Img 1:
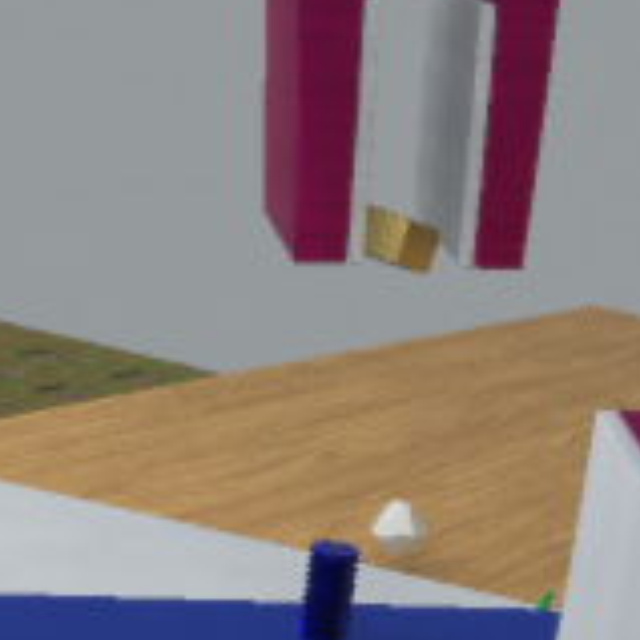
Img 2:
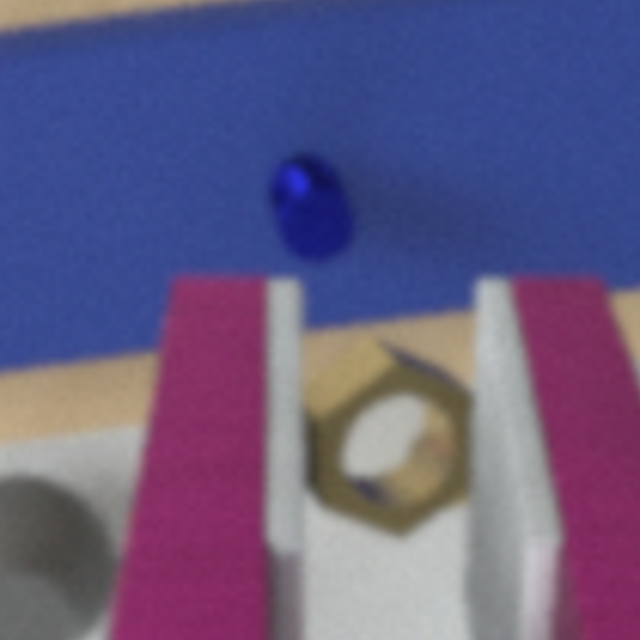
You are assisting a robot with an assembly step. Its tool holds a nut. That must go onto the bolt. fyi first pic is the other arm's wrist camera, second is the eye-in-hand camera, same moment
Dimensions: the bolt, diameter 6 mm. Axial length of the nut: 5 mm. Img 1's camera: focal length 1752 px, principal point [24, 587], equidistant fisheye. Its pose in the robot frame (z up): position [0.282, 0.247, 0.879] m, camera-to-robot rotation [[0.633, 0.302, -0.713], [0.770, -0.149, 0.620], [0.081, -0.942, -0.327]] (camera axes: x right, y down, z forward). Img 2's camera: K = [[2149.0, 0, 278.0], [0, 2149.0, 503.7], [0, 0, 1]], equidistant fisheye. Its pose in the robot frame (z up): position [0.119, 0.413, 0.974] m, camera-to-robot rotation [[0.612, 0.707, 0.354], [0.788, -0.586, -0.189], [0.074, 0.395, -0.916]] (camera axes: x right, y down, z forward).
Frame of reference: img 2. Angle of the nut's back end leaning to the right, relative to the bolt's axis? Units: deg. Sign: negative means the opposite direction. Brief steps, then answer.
Leading end at [371, 423]
10 mm back along its center line: [429, 482]
If it were straight, that would be at [391, 488]
The difference has a component of 38.3 px to the right
At about 18.12 px/mm, that's 38.3 / 18.12 = 2.1 mm
Its back end leans asin(2.1 / 10) = 12° that way, so its leading end points to the left
Answer: 12
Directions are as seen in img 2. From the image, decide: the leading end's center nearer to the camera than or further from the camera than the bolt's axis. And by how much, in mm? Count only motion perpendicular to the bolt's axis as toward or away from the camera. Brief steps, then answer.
Img 2: leading end at [371, 423], bolt at [317, 227]
Img 1: leading end at [380, 258], bolt at [335, 547]
Let g be the gap along the axis, d the offset away from img 2's camera, and s the offset to the right in img 2
s ≈ -0.6 mm
In img 2 it looks 12.0 mm out along the axis: 0.29 g + 0.96 d + 0.01 s = 12.0
In img 1 it looks 31.7 mm out along the axis: 0.96 g - 0.24 d + 0.15 s = 31.7
Solving: g = 33.7 mm, d = 2.3 mm
Answer: further, 2.3 mm
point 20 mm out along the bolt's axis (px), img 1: [358, 376]
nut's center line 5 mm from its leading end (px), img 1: [394, 215]
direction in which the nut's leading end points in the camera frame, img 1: [-0.29, 0.91, 0.29]
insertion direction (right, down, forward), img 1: [-0.08, 0.94, 0.33]
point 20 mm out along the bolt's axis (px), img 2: [345, 311]
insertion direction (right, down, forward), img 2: [-0.07, -0.39, 0.92]
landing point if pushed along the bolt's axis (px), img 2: [319, 259]
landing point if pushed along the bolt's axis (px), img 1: [340, 554]
